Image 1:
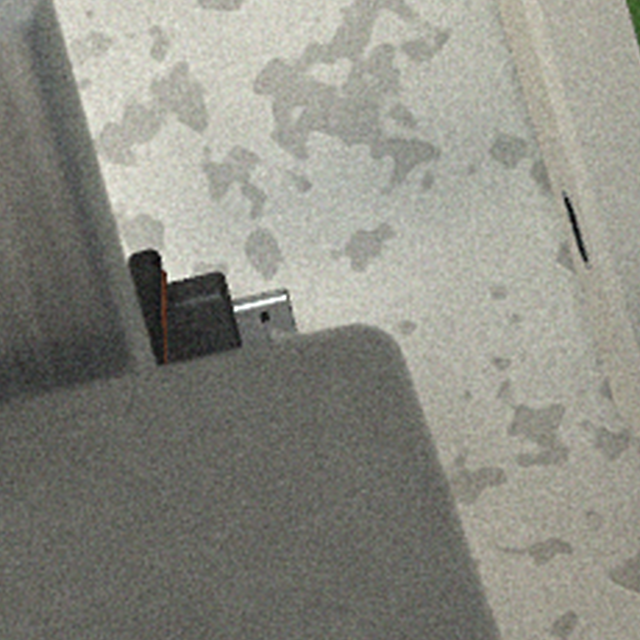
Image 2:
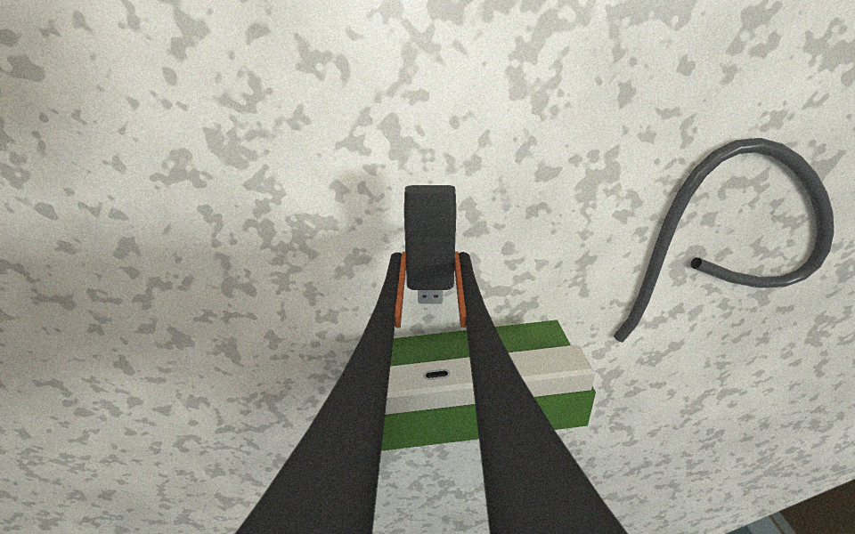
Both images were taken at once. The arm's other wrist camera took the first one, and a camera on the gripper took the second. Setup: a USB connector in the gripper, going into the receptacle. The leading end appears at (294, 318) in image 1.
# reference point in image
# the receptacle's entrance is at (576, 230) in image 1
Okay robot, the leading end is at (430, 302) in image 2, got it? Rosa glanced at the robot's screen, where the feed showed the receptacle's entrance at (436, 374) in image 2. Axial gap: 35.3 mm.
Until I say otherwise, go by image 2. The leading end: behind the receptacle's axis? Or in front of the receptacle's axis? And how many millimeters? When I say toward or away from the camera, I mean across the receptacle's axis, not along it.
Behind, 0.1 mm
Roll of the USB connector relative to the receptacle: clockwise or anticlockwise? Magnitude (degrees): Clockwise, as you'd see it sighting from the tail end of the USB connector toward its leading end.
Clockwise, 5.0 deg
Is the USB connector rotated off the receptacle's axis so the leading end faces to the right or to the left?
Left
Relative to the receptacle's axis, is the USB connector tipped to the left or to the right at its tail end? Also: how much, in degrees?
Right, 4.0 deg
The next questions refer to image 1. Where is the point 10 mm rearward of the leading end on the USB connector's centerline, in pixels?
(213, 337)
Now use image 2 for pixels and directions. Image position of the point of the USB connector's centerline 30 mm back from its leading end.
(430, 220)
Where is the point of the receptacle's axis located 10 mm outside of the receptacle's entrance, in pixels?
(435, 356)
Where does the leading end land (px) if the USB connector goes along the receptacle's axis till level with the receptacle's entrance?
(436, 374)
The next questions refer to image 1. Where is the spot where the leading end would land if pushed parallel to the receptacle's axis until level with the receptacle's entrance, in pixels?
(576, 230)
